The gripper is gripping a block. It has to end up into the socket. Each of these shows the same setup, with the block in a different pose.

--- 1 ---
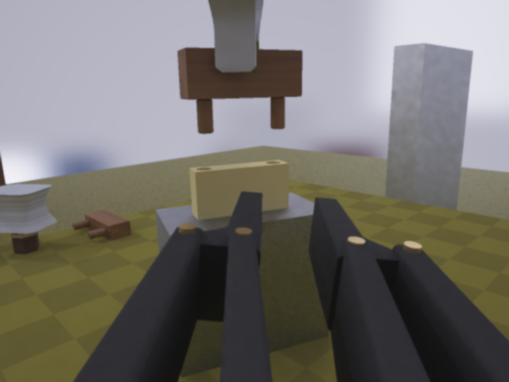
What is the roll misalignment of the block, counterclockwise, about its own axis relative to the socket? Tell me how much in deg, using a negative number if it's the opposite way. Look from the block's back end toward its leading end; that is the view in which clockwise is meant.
2
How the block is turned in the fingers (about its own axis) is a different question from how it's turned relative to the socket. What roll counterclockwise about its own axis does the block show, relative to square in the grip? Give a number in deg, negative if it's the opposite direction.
27
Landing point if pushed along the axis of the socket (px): [244, 167]

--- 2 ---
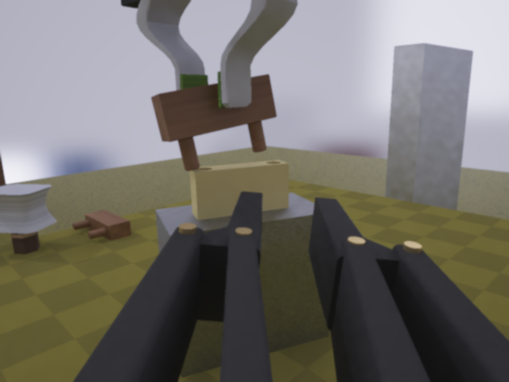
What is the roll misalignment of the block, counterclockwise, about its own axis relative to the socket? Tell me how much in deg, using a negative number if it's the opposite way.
6
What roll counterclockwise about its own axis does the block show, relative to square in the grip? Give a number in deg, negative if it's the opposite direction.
-23
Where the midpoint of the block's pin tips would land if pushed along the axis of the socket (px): [228, 167]
